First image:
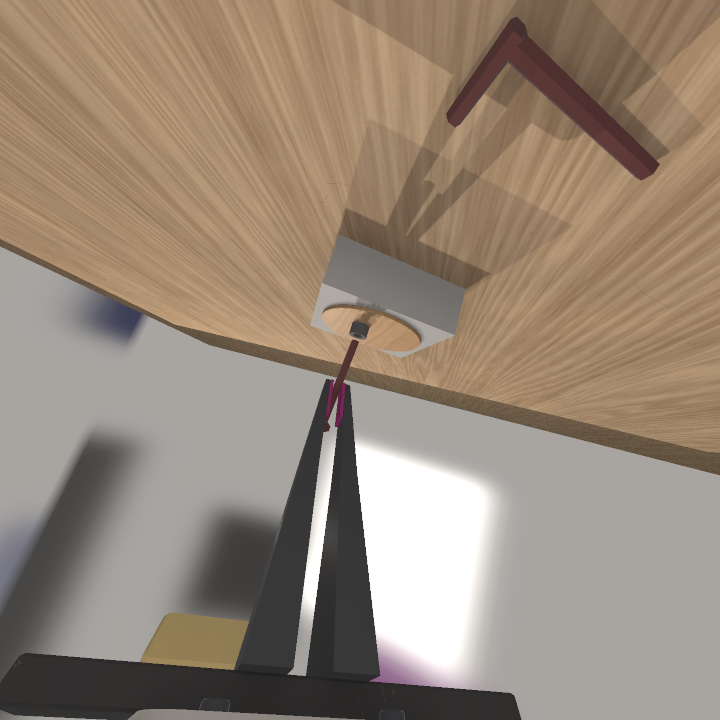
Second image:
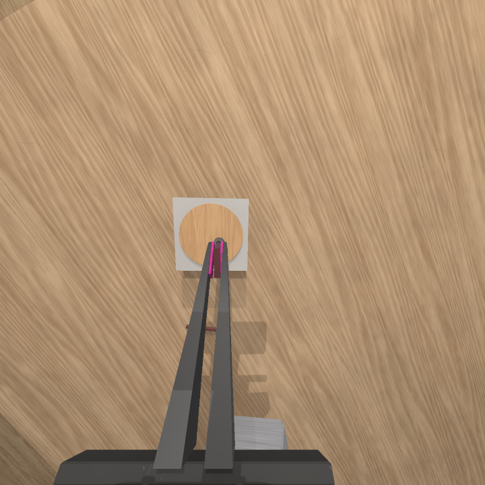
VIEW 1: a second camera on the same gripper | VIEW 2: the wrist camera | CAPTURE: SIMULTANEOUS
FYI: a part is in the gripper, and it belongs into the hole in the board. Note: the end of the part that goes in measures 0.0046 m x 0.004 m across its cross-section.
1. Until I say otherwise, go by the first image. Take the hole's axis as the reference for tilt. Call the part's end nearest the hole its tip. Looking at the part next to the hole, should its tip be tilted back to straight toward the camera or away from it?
Its tip should be tilted back away from the camera.
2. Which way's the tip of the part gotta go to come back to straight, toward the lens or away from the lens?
Away
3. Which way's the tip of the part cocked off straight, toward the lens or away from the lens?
Toward
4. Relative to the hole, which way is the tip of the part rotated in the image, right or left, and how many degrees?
Right, 4 degrees
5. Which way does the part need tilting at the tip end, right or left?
Left
